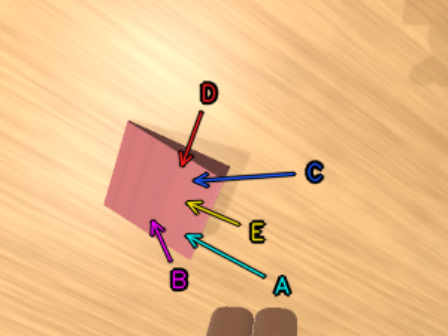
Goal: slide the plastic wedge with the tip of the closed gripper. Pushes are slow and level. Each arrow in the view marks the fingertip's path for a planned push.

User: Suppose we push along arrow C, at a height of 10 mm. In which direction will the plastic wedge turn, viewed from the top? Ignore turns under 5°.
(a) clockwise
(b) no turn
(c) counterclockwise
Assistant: c
